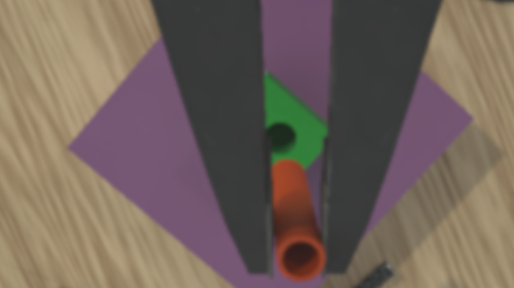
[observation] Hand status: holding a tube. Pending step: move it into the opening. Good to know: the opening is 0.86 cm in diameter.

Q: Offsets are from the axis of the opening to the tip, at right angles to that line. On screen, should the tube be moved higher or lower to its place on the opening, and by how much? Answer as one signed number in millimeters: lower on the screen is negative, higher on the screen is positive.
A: +2.5 mm
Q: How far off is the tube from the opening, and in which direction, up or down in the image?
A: 2.5 mm down
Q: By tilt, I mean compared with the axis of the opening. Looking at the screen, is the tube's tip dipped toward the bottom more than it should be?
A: No
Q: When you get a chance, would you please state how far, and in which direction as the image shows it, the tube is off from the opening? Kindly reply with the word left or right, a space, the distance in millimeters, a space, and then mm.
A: right 2.2 mm
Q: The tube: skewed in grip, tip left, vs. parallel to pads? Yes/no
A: yes
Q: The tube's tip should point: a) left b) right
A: b
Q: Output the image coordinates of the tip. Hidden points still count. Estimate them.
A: [287, 177]
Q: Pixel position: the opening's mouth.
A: [280, 138]
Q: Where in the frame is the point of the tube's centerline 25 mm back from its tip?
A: [292, 209]
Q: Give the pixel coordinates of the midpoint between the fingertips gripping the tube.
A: [297, 245]
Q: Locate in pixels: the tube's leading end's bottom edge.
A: [287, 195]
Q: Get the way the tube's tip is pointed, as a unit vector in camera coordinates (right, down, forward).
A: [-0.06, -0.30, 0.95]
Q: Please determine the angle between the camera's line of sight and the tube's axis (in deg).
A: 15
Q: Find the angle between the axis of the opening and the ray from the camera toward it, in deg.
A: 8
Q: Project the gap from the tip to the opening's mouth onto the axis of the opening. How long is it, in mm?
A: Can't tell exactly from nearly end-on: roughly 31 to 57 mm. A look from the side would help.
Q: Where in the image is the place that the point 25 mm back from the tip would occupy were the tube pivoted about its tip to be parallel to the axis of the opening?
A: [286, 201]
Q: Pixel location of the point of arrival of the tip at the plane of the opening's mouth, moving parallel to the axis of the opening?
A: [288, 147]
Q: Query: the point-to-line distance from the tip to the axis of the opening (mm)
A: 3.3
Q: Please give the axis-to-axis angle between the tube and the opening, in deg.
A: 5
